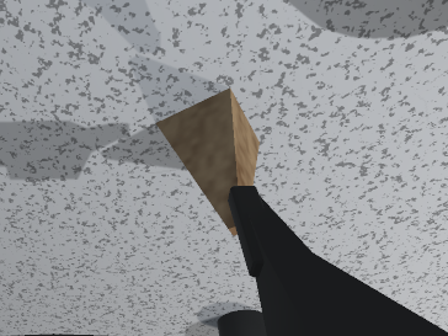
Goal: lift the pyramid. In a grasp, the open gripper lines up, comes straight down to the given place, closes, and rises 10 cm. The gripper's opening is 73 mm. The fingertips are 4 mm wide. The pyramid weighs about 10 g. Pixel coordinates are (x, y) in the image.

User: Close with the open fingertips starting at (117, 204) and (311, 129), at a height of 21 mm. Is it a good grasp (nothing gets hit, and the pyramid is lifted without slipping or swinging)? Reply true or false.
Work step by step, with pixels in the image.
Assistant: Way in: clear.
The fingers overlap it by 24 mm from their tips.
Width at the pads: 18 mm
Once gripped, the pads press on it about 15° from head-on.
Weight: about 10 g
Center of mass: (215, 155), 3 mm horizontally from the middle of where it's gripped
The pads can hold that.
Answer: true
